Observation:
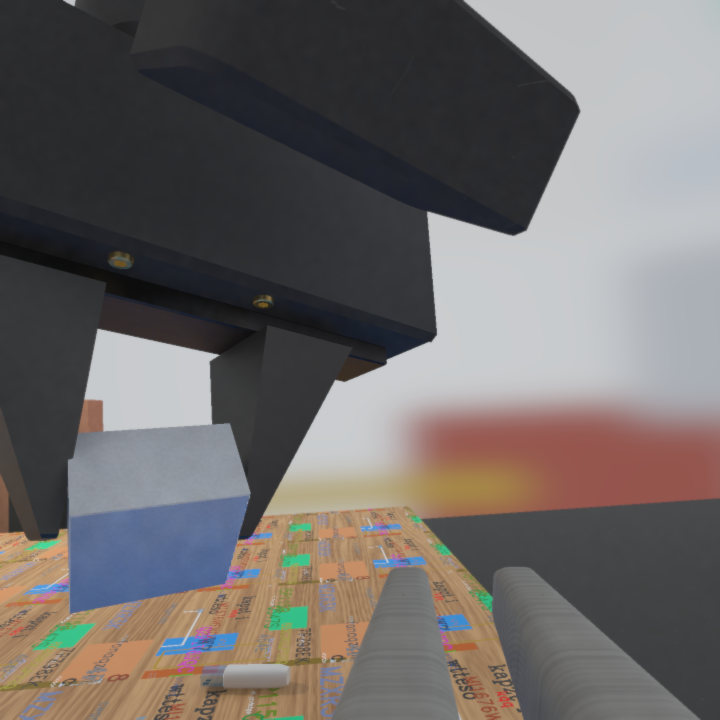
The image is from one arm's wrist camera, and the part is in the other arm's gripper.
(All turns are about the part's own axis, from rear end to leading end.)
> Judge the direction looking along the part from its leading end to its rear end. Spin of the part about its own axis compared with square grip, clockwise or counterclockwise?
Counterclockwise

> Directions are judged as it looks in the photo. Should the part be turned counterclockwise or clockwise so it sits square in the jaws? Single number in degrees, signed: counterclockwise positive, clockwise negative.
-16
